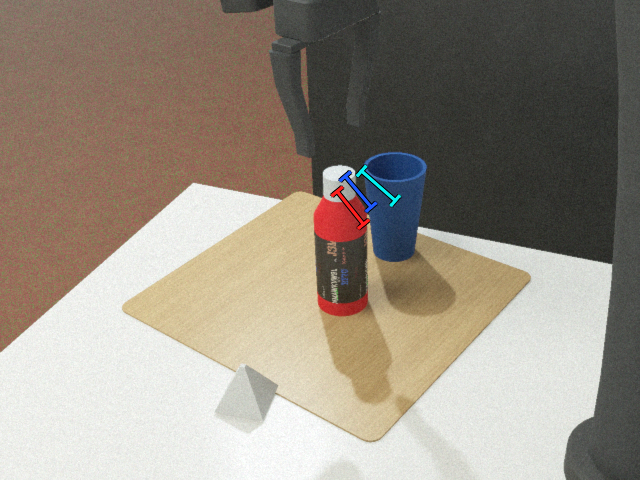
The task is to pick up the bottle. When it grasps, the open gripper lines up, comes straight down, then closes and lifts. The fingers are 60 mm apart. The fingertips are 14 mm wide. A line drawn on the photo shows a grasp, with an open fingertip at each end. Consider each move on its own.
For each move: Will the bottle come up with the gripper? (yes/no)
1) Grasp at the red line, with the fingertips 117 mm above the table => no
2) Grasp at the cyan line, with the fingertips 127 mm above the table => no
